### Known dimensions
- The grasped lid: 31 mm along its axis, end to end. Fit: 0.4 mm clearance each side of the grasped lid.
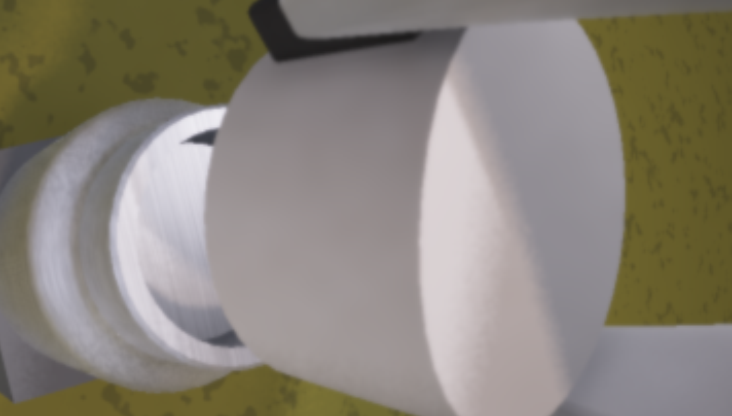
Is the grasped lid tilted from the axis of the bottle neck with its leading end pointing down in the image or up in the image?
up
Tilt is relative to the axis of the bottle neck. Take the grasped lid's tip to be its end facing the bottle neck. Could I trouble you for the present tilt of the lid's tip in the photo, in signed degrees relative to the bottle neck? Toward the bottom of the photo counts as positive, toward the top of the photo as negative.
-9°
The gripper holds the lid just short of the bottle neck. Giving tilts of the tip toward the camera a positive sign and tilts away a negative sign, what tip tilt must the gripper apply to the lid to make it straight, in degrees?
-9°
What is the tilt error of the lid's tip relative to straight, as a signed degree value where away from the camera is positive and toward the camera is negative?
-9°
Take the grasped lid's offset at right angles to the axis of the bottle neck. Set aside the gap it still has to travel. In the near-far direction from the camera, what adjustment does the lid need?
Move it nearer the camera.
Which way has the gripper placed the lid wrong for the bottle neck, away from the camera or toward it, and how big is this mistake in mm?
Away from the camera, 4.6 mm.
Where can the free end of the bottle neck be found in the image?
[238, 236]
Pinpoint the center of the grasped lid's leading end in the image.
[340, 205]
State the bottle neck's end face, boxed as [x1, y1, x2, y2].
[118, 108, 341, 366]
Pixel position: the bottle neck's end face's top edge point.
[220, 108]
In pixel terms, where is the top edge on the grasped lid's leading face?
[330, 29]
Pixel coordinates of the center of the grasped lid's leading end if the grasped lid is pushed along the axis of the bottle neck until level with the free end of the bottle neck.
[261, 218]
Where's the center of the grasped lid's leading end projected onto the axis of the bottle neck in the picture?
[315, 226]
